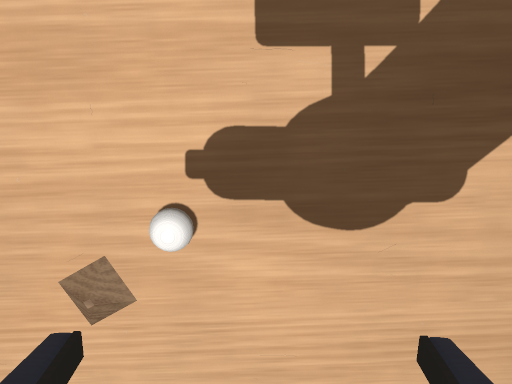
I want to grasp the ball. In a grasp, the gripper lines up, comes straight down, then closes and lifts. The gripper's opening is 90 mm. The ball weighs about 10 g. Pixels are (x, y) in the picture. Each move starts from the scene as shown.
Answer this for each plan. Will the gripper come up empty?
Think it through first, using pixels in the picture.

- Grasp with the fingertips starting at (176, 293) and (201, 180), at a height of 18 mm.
Way in: clear.
The fingers overlap it by 10 mm from their tips.
They meet a corner or a slope.
That's too steep for friction to hold.
Answer: Yes.

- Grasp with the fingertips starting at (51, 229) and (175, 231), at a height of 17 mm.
Way in: a finger hits the ball at (172, 237).
Answer: Yes.
